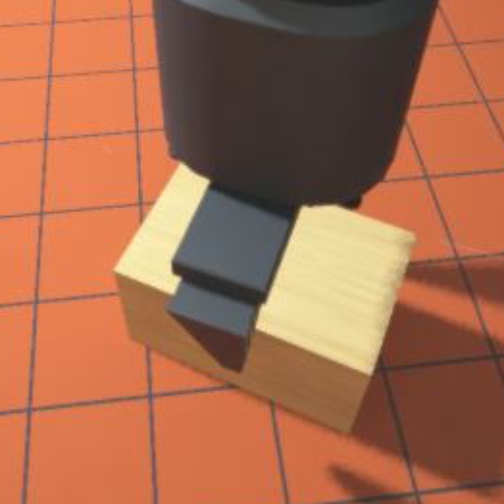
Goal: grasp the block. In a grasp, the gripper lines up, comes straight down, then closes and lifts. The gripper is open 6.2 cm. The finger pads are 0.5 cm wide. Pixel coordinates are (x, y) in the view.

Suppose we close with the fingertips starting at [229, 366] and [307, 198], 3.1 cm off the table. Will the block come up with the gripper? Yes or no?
Yes
